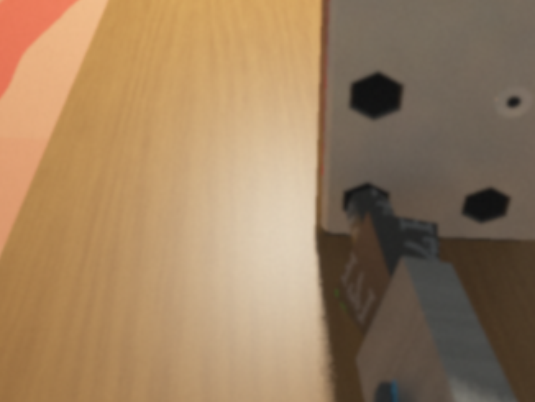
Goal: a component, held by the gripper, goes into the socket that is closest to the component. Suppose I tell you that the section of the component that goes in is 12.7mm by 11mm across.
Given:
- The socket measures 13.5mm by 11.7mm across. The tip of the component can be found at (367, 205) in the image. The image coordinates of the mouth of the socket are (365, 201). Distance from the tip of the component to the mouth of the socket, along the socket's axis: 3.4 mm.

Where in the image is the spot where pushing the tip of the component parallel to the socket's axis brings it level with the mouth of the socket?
(366, 196)
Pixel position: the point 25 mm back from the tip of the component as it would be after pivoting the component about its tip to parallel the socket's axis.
(371, 282)
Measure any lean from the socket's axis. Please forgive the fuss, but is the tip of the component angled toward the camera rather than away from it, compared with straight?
No
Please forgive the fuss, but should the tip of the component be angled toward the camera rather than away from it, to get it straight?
Yes
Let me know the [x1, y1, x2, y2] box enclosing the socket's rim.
[344, 185, 387, 217]
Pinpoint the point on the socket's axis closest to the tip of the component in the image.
(366, 210)
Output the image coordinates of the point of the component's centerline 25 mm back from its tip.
(388, 270)
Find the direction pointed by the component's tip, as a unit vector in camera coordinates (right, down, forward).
[-0.16, -0.41, 0.90]
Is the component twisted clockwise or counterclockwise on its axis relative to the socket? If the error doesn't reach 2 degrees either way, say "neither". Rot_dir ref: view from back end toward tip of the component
Clockwise
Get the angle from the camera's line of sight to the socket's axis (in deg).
46
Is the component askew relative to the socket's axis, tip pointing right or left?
Left
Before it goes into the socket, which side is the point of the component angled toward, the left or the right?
It's angled toward the left.
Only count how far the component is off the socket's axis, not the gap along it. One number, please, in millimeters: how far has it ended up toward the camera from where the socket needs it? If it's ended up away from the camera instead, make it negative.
+2.1 mm
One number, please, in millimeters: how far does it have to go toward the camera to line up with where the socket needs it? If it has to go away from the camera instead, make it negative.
-2.1 mm
